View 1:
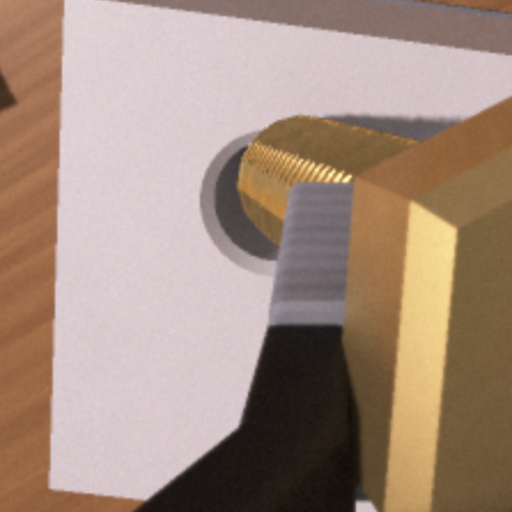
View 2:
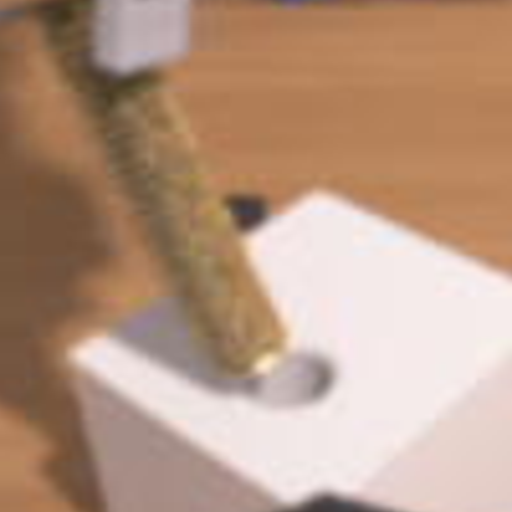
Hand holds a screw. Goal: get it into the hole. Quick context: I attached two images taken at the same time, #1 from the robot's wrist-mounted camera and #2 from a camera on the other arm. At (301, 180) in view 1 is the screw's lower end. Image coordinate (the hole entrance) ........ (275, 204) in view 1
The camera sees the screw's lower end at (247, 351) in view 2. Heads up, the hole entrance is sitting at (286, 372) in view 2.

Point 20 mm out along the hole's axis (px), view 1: (261, 240)
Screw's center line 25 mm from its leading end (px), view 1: (338, 200)
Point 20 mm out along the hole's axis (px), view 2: (278, 302)
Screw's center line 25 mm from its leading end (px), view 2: (200, 260)
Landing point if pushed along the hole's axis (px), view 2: (251, 379)
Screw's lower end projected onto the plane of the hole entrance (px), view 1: (305, 167)
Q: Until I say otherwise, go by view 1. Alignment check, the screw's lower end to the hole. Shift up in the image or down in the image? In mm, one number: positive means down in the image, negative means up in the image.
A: 6
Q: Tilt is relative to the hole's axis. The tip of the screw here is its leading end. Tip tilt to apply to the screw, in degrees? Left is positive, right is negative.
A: -16°
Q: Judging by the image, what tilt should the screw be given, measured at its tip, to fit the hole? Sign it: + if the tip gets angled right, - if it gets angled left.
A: 16°
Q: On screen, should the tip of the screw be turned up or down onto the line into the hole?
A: up
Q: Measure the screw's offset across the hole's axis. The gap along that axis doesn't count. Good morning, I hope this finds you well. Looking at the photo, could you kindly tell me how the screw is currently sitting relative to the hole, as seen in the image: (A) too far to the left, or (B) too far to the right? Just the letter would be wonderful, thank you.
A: B
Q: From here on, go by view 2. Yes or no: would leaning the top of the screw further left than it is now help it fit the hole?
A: no
